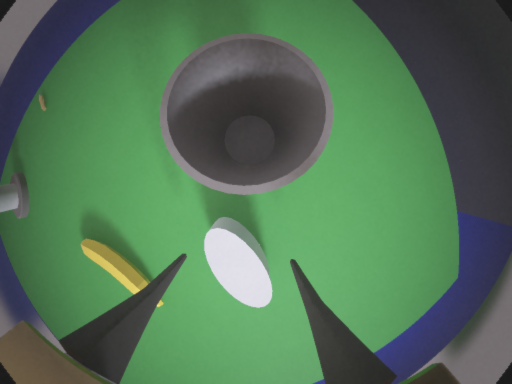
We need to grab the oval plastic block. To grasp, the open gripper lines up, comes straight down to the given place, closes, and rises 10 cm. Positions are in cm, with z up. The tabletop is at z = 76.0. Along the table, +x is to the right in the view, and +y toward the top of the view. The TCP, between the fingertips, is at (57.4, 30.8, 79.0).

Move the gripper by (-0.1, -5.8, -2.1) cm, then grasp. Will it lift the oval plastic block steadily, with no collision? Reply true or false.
false

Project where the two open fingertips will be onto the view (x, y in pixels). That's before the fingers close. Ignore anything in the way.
(199, 294) and (281, 299)

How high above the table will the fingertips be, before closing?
0.9 cm

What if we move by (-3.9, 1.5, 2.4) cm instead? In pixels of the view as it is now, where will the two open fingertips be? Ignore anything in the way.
(130, 245) and (240, 258)

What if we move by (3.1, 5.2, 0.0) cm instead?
(219, 195) and (330, 199)

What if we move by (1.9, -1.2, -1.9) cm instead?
(213, 259) and (305, 262)

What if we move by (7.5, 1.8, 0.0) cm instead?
(277, 237) and (370, 235)

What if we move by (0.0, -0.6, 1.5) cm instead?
(181, 270) and (293, 277)
